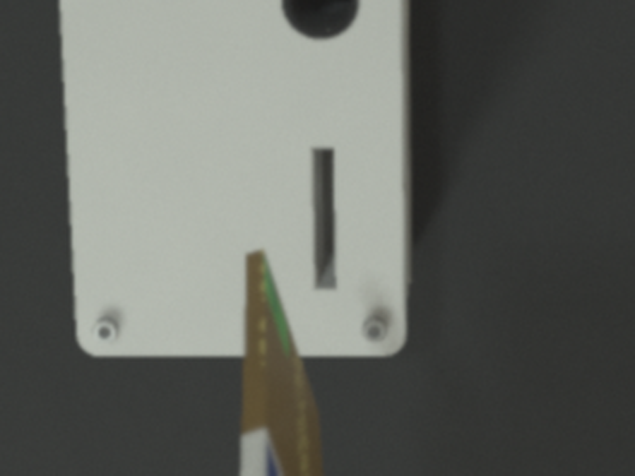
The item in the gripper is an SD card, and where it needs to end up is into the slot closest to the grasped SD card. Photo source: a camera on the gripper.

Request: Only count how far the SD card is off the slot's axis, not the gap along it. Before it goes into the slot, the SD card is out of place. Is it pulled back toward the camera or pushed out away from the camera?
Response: Pulled back
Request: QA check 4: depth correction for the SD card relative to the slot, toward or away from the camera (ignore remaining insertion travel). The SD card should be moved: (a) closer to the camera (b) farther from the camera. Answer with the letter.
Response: b
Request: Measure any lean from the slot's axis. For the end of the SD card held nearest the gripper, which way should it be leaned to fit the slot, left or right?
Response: left
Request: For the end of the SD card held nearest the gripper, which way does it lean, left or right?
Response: right
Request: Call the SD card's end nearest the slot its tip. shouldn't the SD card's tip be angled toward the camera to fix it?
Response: no
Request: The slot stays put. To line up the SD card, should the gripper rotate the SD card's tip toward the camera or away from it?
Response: Rotate the tip 5° away from the camera.
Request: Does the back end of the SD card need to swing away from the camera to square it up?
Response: No
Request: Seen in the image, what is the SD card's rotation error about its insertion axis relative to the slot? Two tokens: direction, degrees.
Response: anticlockwise 14
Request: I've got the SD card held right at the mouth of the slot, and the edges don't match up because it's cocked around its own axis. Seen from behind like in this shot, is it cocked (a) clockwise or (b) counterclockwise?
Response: b
